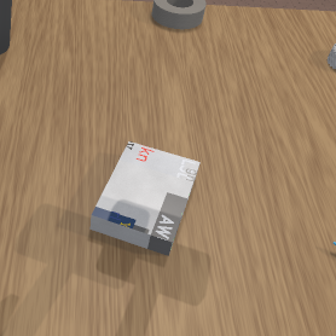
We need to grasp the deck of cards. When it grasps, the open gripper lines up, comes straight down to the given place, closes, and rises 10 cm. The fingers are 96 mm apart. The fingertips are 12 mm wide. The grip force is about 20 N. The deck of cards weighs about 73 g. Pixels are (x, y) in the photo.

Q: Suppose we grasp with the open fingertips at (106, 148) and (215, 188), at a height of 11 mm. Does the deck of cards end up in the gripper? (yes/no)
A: yes
